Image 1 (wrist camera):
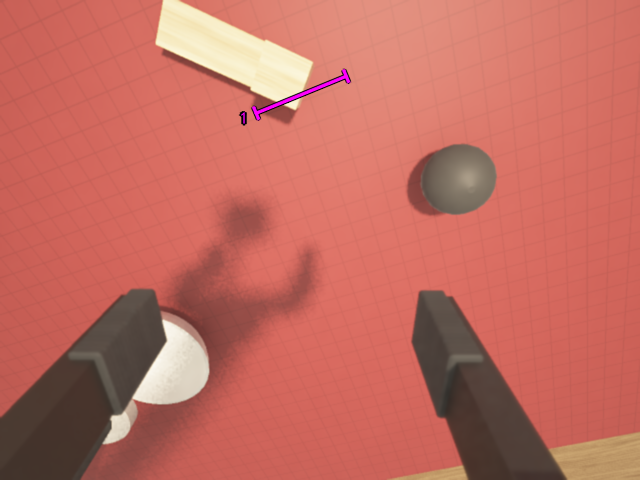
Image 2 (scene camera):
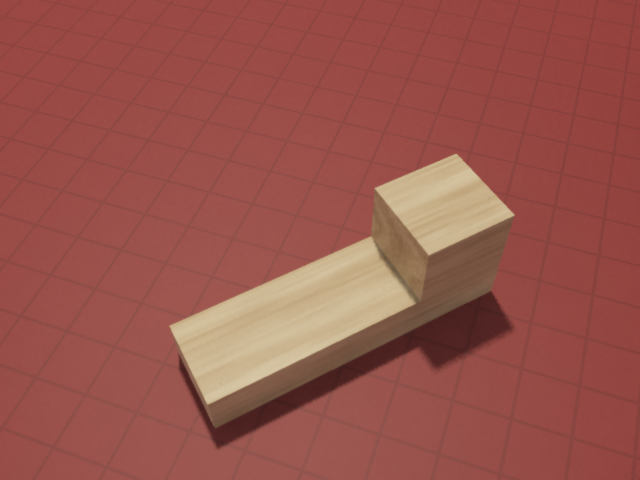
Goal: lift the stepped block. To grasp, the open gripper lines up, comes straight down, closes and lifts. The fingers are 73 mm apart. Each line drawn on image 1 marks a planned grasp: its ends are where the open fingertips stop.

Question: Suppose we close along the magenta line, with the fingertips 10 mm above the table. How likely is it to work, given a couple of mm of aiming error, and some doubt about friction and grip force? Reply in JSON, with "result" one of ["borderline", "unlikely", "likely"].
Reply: {"result": "unlikely"}
